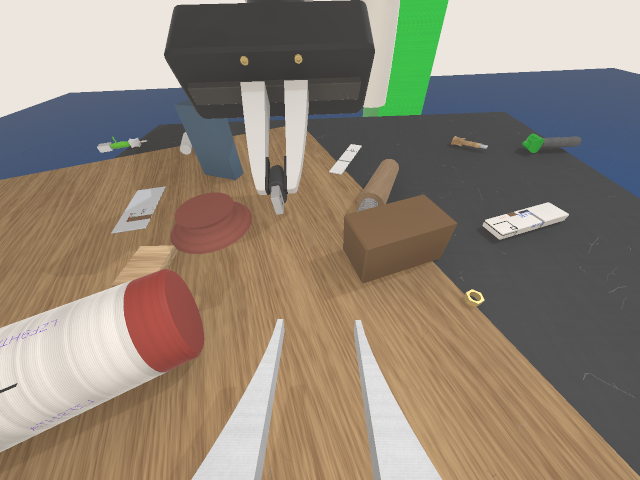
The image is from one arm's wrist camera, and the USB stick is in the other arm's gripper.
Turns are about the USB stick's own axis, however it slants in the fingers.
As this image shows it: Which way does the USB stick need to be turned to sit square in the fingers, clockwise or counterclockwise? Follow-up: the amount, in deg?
Clockwise, 6 deg

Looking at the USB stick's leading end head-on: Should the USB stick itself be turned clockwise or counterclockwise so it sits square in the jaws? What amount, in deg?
Clockwise, 6 deg

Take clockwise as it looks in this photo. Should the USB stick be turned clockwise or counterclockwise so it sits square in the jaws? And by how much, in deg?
Clockwise, 6 deg
